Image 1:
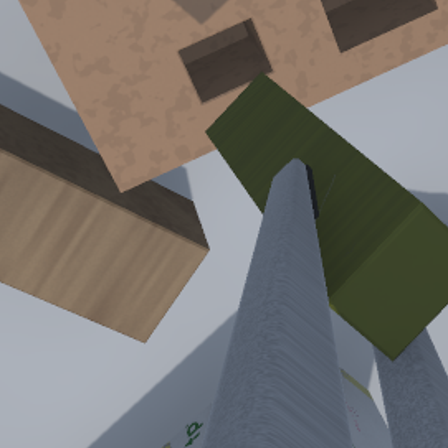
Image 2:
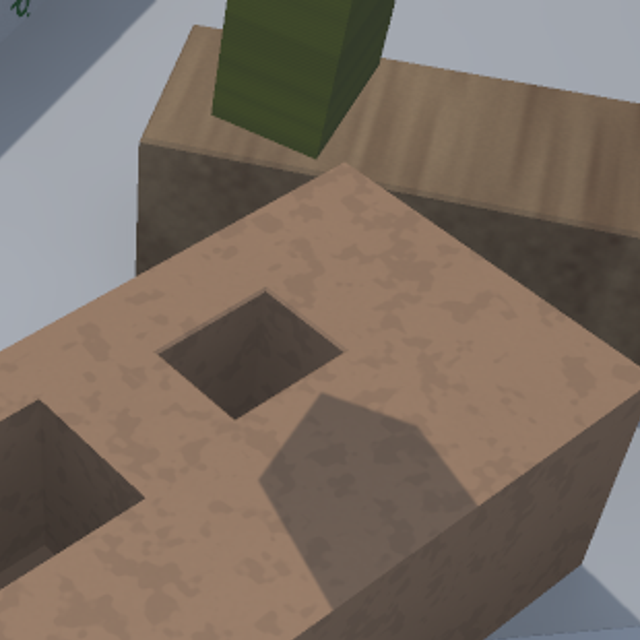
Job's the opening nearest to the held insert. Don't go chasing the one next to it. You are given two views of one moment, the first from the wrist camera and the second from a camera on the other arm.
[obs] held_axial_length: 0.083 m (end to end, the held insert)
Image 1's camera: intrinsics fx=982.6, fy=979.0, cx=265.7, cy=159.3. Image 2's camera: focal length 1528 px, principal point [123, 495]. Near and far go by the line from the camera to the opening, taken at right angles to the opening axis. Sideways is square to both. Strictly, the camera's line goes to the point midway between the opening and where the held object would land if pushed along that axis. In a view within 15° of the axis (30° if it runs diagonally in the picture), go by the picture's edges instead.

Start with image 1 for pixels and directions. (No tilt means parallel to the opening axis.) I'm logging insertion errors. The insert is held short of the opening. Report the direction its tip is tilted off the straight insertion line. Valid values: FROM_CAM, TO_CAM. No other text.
FROM_CAM

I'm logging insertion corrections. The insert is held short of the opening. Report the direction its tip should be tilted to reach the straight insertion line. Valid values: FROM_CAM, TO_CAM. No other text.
TO_CAM

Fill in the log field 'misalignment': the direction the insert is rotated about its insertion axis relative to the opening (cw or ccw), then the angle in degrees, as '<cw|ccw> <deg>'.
ccw 22.1

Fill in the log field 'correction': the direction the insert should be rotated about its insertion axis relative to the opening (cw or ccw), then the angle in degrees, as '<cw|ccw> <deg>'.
cw 22.1

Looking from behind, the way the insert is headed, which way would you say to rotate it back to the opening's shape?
Clockwise.

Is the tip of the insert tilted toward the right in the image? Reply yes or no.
no

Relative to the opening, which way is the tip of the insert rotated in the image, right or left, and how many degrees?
Left, 4.3 degrees

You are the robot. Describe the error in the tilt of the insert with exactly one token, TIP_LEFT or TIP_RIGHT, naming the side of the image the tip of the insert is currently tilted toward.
TIP_LEFT

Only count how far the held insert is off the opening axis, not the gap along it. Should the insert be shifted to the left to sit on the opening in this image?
No

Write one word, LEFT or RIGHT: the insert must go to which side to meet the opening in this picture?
RIGHT

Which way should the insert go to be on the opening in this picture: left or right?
right

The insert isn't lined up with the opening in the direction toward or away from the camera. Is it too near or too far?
Too near
